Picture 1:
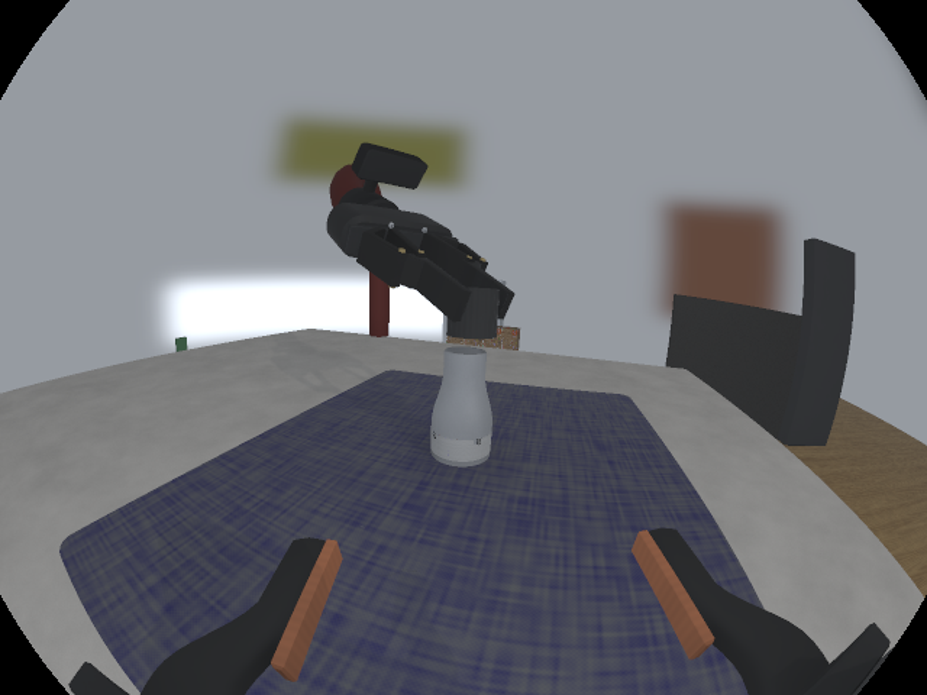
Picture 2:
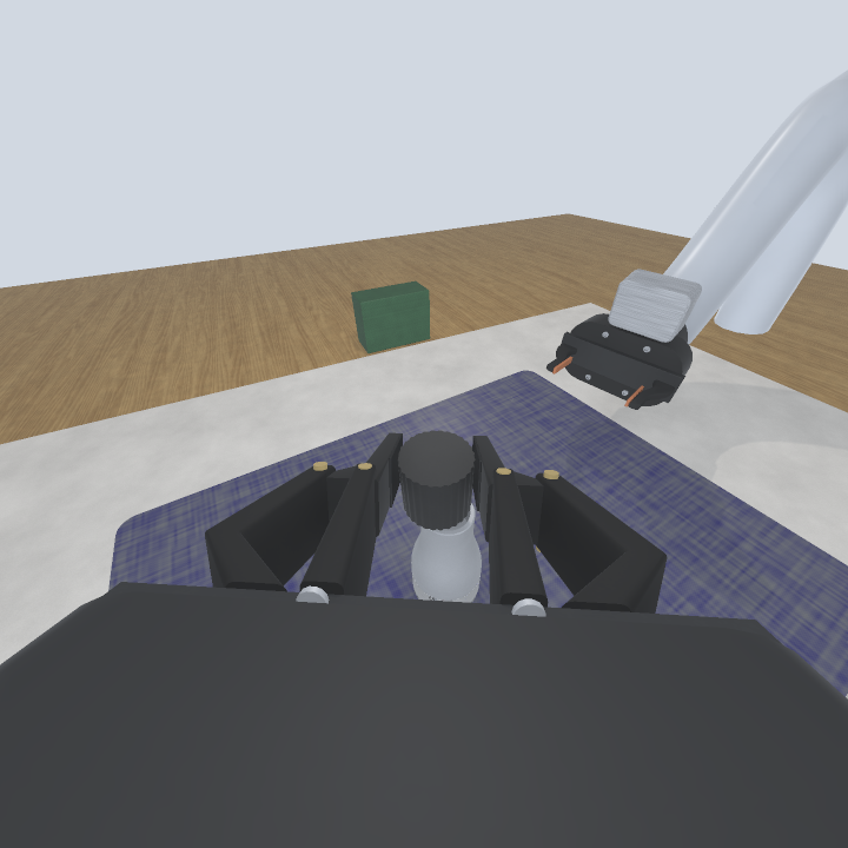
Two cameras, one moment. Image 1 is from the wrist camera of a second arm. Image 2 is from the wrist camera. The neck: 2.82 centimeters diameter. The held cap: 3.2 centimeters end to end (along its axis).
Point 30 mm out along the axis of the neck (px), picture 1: (467, 304)
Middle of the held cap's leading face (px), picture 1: (471, 335)
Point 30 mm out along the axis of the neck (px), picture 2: (448, 471)
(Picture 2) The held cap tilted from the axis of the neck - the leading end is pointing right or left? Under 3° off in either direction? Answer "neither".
neither
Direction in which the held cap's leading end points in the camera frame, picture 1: [-0.04, 0.99, 0.15]
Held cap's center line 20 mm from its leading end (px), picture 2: (436, 473)
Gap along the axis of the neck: 9.3 mm
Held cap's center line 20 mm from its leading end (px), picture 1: (473, 305)
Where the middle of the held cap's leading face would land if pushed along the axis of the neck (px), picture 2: (437, 511)
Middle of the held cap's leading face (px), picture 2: (437, 500)
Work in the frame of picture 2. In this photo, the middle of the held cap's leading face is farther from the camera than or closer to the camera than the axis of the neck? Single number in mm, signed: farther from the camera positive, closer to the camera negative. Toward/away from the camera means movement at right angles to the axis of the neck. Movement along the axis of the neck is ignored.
-0.5
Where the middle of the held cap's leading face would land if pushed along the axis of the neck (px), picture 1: (470, 349)
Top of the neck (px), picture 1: (465, 350)
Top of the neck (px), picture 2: (447, 510)
